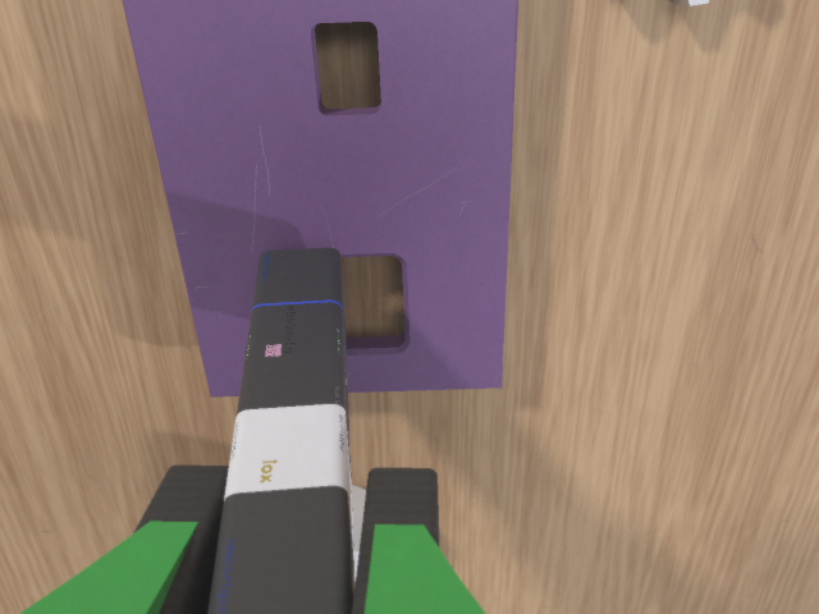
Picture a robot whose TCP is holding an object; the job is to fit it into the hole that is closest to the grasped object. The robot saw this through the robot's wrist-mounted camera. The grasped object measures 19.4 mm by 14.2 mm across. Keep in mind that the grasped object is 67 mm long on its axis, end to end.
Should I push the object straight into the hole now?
No. Swing the object's tail end 8° left and 9° closer to the camera, pivoting on its tip. Shift the object 12 mm right and 2 mm farther from the camera. Then guide it straight in.
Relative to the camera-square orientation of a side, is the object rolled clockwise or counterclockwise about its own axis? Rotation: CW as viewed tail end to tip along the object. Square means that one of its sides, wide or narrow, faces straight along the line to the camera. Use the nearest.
counterclockwise
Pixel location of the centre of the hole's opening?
[364, 306]
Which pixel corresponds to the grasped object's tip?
[304, 292]
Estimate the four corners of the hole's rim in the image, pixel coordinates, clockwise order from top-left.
[320, 260], [401, 257], [405, 349], [330, 352]
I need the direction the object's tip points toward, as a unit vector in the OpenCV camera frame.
[-0.10, -0.62, 0.78]
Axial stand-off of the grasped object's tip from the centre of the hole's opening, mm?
3 mm
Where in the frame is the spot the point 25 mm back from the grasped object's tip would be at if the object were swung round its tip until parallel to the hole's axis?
[281, 368]
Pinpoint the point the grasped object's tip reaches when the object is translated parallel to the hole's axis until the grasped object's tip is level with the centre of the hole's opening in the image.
[306, 284]
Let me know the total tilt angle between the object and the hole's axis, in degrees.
12
